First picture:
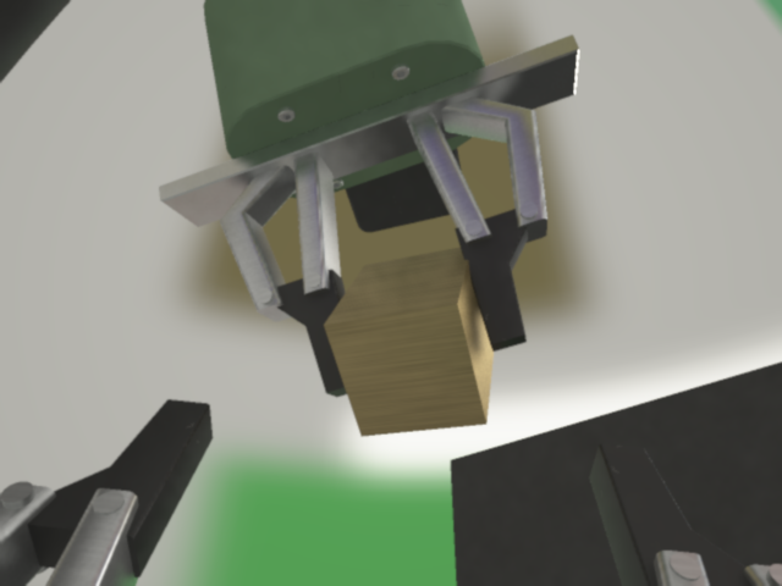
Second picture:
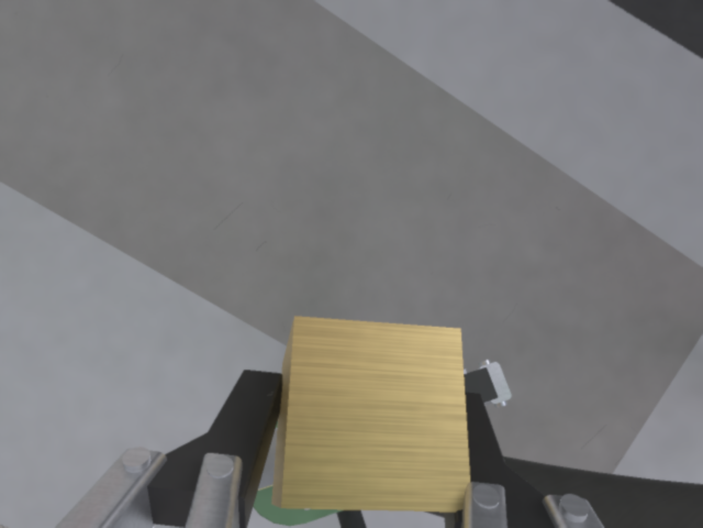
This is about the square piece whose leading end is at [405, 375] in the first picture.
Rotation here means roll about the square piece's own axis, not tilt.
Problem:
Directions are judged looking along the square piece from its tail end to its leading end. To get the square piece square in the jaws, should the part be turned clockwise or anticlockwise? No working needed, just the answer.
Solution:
Clockwise

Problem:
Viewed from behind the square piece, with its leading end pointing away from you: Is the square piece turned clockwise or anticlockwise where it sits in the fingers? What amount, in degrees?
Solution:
Anticlockwise, 5 degrees
